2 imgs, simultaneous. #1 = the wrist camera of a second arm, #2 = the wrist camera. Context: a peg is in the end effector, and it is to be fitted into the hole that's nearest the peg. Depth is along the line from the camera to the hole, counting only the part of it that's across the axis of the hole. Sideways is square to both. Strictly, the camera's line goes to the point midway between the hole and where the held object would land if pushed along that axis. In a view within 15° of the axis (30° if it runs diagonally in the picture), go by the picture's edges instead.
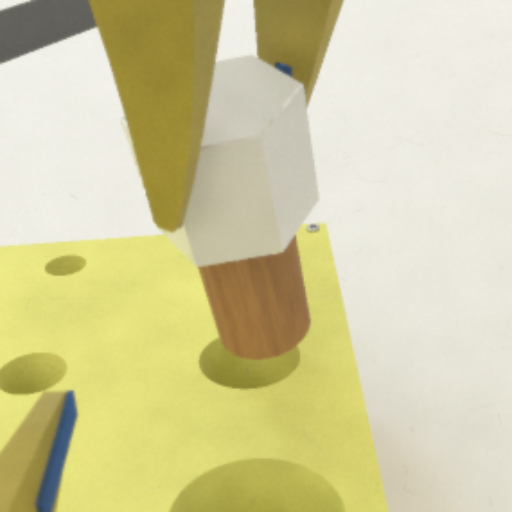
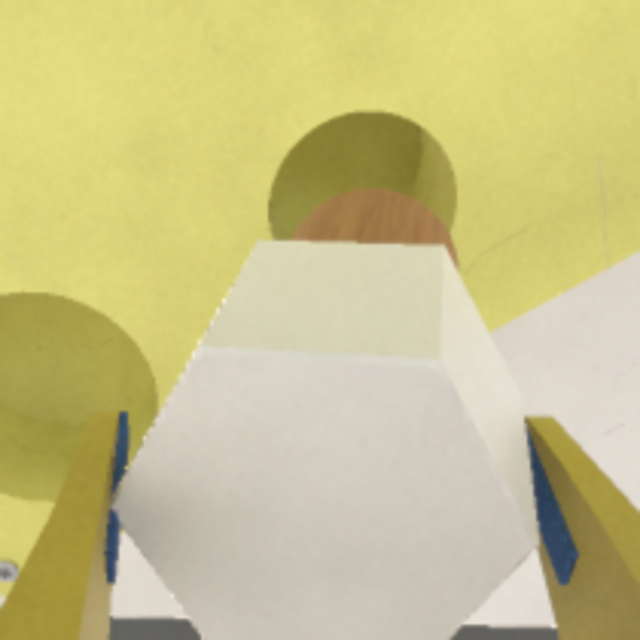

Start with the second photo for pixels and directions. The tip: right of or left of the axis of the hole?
left
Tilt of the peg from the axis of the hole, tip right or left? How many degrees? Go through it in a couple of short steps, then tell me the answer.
Tip at (369, 275)
50 mm back along its center line: (335, 428)
If it were straight, that would be at (432, 436)
The difference has a component of 86.0 px left
At about 9.02 px/mm, that's 86.0 / 9.02 = 9.5 mm
Its rear end leans asin(9.5 / 50) = 11° that way, so its tip points right
Answer: right, 11°
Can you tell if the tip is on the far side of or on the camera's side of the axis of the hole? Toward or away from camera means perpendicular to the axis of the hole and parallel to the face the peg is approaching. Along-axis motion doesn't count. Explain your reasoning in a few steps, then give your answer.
The second photo: tip at (369, 275), hole at (362, 208)
The first photo: tip at (264, 325), hole at (249, 357)
Let g be the gap along the axis, d the offset away from the second photo's camera, and s the offset to the right in the second photo
s ≈ -2.9 mm
In the second photo it looks 9.7 mm out along the axis: 0.32 g + 0.95 d + 0.03 s = 9.7
In the first photo it looks 8.9 mm out along the axis: 0.81 g - 0.09 d + 0.58 s = 8.9
Solving: g = 13.7 mm, d = 5.7 mm
Answer: far side
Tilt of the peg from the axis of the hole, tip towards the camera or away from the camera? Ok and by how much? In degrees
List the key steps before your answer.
Tip at (369, 275)
50 mm back along its center line: (335, 428)
If it were straight, that would be at (432, 436)
The difference has a component of 37.9 px towards the camera
At about 7.64 px/mm, that's 37.9 / 7.64 = 5.0 mm
Its rear end leans asin(5.0 / 50) = 6° that way, so its tip points away from the camera
Answer: away, 6°
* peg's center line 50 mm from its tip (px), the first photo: (228, 177)
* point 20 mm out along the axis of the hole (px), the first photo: (244, 301)
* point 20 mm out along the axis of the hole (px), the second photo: (380, 249)
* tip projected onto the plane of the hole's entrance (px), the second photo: (358, 245)
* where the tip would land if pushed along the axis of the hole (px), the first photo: (266, 363)
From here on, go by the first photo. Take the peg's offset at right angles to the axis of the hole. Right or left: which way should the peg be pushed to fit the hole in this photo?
It should be pushed to the left.
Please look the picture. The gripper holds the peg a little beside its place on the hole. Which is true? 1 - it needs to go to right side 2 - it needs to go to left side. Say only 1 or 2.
2
